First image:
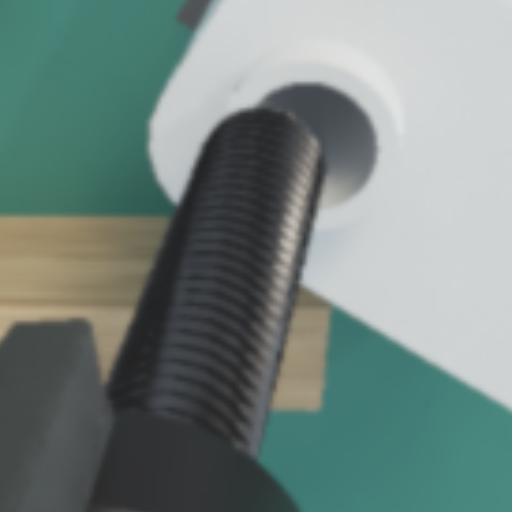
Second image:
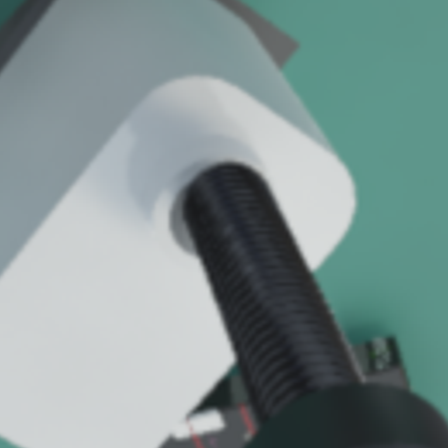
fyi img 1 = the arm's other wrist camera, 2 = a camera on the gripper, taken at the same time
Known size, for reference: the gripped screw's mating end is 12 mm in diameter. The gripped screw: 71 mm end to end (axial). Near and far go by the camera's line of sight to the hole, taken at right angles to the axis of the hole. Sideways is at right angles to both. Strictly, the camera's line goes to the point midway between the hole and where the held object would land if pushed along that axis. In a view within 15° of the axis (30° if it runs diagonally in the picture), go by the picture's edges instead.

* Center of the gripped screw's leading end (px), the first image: (263, 162)
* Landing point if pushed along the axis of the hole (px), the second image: (220, 188)
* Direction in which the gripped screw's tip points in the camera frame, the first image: [0.06, -0.39, 0.92]

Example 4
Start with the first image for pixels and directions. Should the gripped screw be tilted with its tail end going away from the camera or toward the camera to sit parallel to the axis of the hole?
Toward
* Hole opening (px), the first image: (309, 147)
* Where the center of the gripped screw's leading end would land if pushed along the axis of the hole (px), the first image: (268, 148)
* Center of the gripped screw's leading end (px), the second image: (226, 201)

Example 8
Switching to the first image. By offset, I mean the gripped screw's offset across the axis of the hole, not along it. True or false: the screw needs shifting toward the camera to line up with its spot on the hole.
True

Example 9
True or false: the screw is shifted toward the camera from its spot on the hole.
False

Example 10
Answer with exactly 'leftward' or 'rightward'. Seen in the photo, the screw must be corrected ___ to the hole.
rightward

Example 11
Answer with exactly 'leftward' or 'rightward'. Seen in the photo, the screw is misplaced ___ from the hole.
leftward
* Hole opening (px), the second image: (218, 216)
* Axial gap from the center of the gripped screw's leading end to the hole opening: 3.5 mm
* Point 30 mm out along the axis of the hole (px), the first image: (270, 288)
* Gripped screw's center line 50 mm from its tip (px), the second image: (320, 425)
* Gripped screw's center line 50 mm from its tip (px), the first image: (164, 471)
